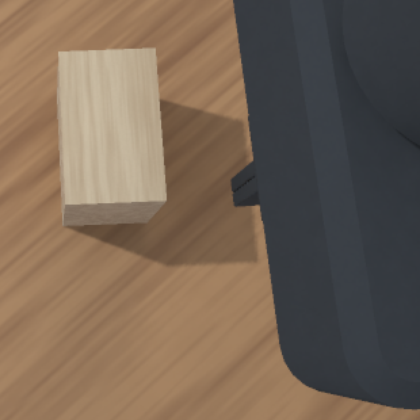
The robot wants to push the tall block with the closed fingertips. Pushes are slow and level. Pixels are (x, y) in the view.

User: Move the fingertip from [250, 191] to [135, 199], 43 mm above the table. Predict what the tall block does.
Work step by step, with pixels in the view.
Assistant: In the view, it goes mostly left.
The center of mass is at [105, 143]. Projected to the push's height, it's at [107, 136].
The push's line passes below the center of mass.
Pushing left, below the center of mass, turns it clockwise.
Answer: It slides, and turns clockwise by about 20° (seen from above).
